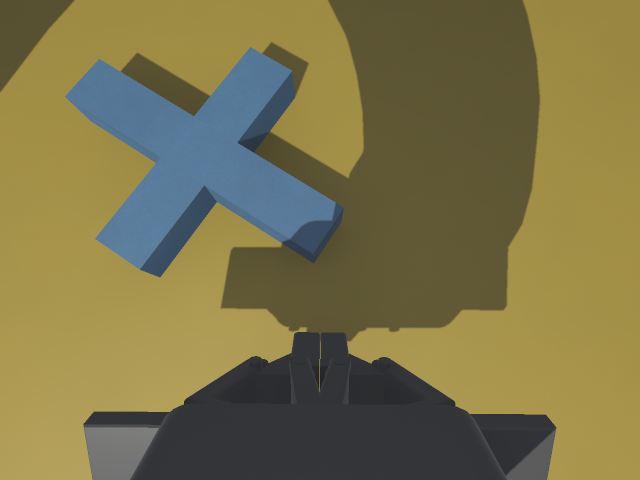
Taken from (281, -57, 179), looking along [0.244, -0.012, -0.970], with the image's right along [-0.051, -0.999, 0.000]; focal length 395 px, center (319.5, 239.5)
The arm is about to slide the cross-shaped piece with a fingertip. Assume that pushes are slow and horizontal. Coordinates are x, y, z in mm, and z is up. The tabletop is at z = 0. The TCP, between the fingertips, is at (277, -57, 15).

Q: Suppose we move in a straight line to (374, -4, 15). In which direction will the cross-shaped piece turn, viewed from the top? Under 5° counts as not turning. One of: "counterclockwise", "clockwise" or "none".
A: none

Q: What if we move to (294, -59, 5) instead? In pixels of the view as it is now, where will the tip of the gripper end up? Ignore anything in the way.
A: (321, 308)

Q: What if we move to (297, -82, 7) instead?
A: (374, 298)
